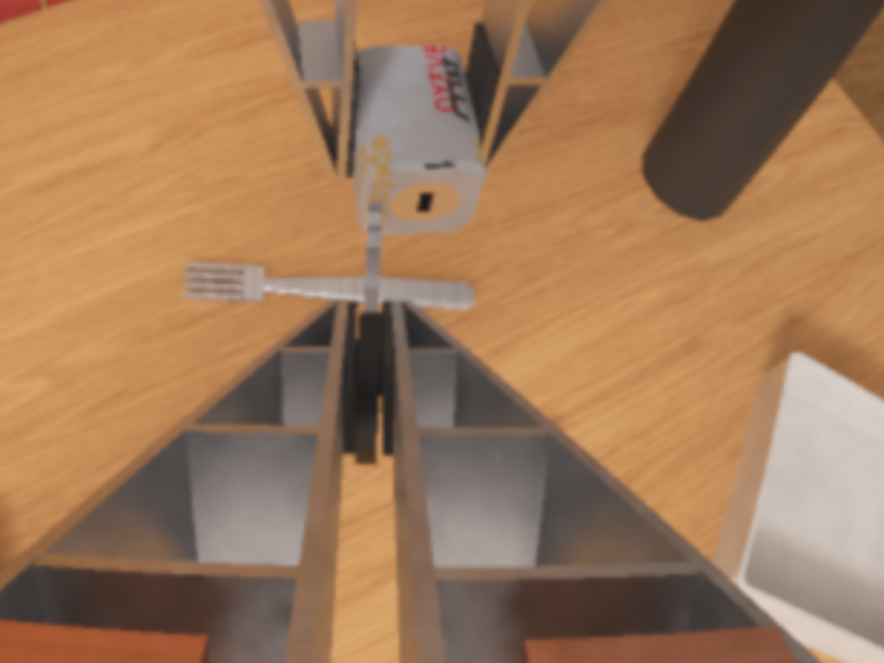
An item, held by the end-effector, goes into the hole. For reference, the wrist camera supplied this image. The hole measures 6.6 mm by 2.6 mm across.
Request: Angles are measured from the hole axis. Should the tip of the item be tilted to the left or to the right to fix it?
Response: The tip should be tilted to the left.

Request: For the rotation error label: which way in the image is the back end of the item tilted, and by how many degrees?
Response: Left, 8°

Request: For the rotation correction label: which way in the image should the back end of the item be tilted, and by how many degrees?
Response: Right, 8°

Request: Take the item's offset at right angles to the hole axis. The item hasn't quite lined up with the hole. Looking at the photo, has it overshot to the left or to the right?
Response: It has overshot to the left.

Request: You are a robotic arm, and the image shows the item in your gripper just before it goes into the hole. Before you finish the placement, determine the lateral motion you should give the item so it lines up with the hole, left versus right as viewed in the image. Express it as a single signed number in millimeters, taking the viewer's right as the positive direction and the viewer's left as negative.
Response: +8.5 mm

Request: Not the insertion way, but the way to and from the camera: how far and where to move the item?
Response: 6.0 mm farther from the camera

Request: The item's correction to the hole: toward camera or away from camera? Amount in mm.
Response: Away from camera, 6.0 mm.
